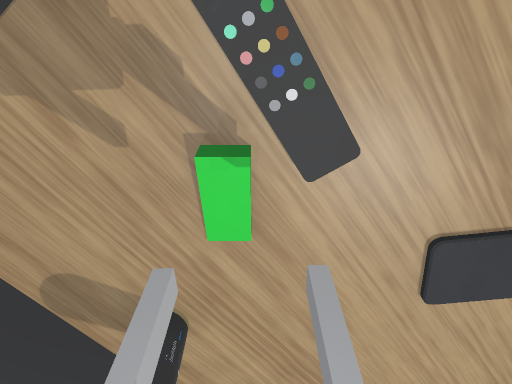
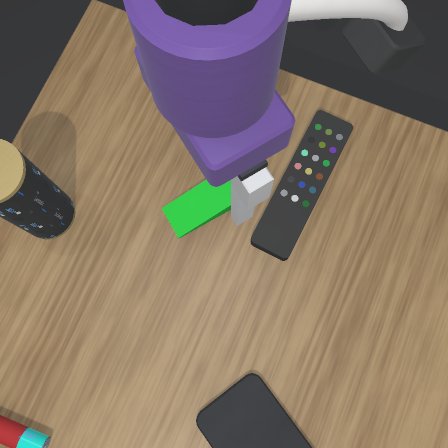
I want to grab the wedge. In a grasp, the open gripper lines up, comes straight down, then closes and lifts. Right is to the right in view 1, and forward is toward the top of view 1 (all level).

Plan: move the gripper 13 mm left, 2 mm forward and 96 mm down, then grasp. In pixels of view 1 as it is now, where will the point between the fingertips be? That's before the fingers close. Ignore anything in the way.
(228, 183)

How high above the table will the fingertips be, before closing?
4 mm

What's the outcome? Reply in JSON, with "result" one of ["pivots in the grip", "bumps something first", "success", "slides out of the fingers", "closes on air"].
{"result": "success"}

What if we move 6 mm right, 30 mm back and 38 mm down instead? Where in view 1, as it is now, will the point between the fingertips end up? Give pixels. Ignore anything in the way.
(254, 271)

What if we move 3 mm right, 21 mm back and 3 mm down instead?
(248, 305)

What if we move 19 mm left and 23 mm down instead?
(208, 247)

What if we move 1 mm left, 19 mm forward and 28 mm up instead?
(233, 293)
